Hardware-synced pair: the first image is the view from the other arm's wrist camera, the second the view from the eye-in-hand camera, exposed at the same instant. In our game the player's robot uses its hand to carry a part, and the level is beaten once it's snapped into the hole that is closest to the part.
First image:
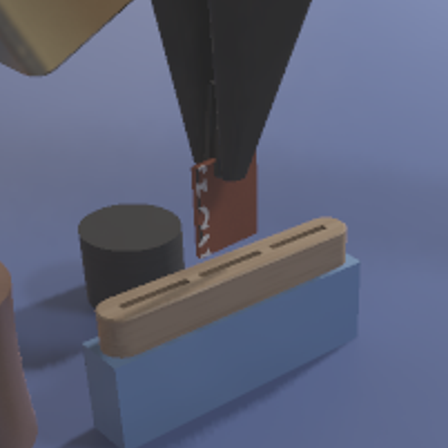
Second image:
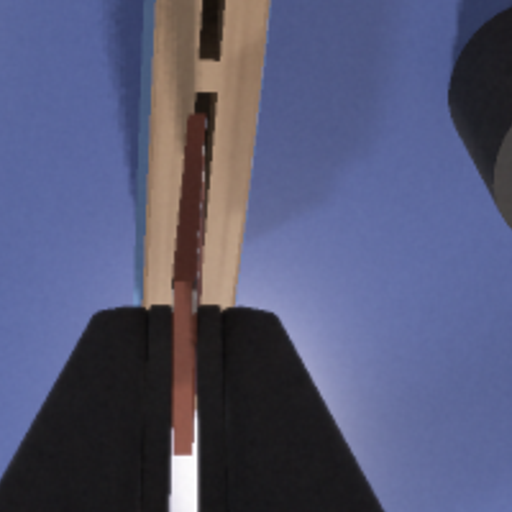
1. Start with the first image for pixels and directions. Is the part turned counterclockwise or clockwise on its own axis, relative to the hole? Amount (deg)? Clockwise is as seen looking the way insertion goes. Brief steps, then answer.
Across its leading end, its midline runs from [198, 258] to [255, 232]
Matched to the hole, that would run from [197, 257] to [257, 232]
So it's rolled about 3° counterclockwise
Final answer: counterclockwise, 3°
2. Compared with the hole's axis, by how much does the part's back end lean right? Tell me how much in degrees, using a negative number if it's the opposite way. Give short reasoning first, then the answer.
Leading end at [227, 244]
20 mm back along its center line: [225, 190]
If it were straight, that would be at [225, 188]
The difference has a component of 0.3 px right
At about 3.28 px/mm, that's 0.3 / 3.28 = 0.1 mm
Its back end leans asin(0.1 / 20) = 0° that way
Final answer: 0
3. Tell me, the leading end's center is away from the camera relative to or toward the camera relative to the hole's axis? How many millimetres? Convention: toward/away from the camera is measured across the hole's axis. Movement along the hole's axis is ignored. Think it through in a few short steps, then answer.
The first image: leading end at [227, 244], hole at [230, 263]
The second image: leading end at [195, 197], hole at [200, 173]
Let g be the gap along the axis, d the offset away from the first image's camera, and s the offset to the right in the first image
s ≈ -0.7 mm
In the first image it looks 6.1 mm out along the axis: 0.86 g + 0.51 d = 6.1
In the second image it looks -0.6 mm across the axis (right is positive): 0.75 d - 0.66 s = -0.6
Solving: g = 7.9 mm, d = -1.4 mm
Final answer: toward, 1.4 mm
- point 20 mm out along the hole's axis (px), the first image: [228, 209]
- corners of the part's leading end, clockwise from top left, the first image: [196, 256], [253, 230], [257, 233], [200, 259]
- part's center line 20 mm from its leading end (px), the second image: [189, 298]
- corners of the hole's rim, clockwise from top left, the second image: [195, 91], [217, 92], [204, 246], [184, 245]
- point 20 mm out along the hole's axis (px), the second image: [202, 267]
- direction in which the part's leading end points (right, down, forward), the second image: [0.05, -0.44, 0.90]
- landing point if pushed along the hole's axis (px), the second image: [195, 164]
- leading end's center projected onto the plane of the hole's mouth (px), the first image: [228, 265]
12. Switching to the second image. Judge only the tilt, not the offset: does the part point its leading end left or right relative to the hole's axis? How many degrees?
right, 2°
